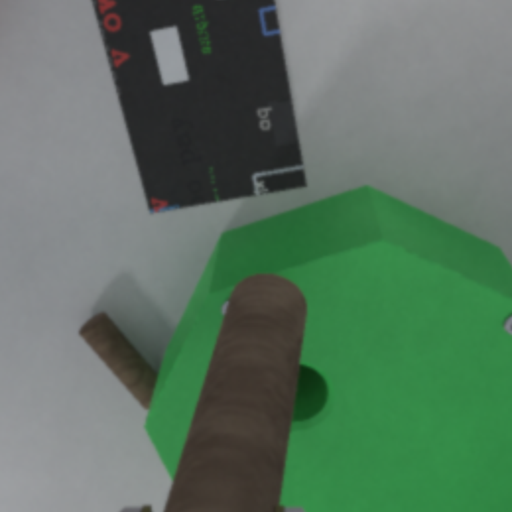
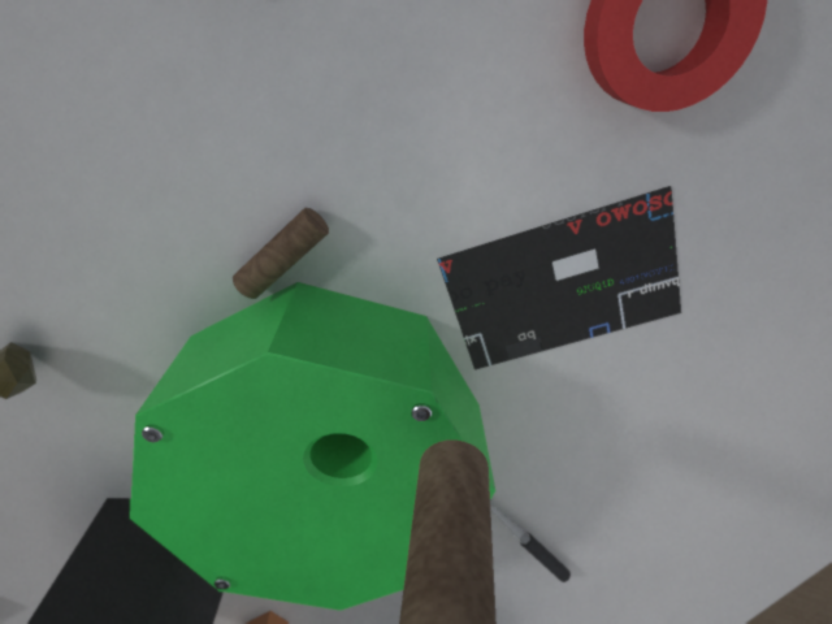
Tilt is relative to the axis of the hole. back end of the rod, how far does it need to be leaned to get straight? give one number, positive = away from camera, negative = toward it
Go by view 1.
-5.8°

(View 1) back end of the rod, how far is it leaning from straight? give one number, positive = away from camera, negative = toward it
+5.8°

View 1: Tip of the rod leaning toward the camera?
Yes

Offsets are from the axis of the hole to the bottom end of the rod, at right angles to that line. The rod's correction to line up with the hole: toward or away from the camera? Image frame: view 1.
Away

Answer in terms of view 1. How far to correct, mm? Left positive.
-8 mm

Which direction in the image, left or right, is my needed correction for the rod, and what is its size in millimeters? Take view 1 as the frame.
Right, 8 mm

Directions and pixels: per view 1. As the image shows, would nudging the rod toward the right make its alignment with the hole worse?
No

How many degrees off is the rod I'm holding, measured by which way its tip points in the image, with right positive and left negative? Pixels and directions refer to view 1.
5.5°
